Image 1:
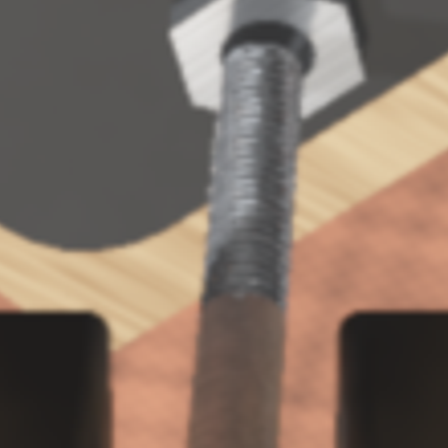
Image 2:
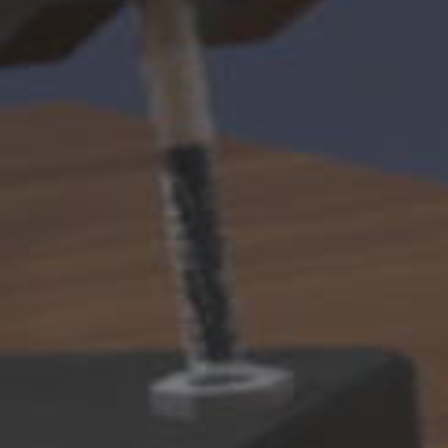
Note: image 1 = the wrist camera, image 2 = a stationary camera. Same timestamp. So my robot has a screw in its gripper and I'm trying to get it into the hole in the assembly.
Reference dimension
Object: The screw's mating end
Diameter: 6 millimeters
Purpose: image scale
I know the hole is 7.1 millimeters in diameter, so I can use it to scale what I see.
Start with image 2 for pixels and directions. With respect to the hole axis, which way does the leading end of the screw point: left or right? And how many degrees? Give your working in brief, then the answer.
Leading end at (216, 365)
30 mm back along its center line: (174, 74)
If it were straight, that would be at (187, 72)
The difference has a component of 13.3 px left
At about 10.04 px/mm, that's 13.3 / 10.04 = 1.3 mm
Its back end leans asin(1.3 / 30) = 2° that way, so its leading end points right
=> Right, 2°

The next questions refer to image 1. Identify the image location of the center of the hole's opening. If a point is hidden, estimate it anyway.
(267, 55)

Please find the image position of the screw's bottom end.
(262, 72)

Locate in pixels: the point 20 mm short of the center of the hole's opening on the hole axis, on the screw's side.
(264, 266)

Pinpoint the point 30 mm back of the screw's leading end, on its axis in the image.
(235, 404)

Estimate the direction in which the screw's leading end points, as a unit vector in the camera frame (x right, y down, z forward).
[0.07, -0.60, 0.80]

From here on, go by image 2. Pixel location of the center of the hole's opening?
(220, 380)

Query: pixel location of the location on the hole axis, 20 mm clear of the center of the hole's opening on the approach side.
(201, 186)

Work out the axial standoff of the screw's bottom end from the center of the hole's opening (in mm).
1.6 mm

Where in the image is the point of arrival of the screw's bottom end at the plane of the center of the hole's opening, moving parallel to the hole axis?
(218, 380)

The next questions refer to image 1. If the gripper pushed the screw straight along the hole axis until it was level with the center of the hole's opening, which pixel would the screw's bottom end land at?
(263, 56)
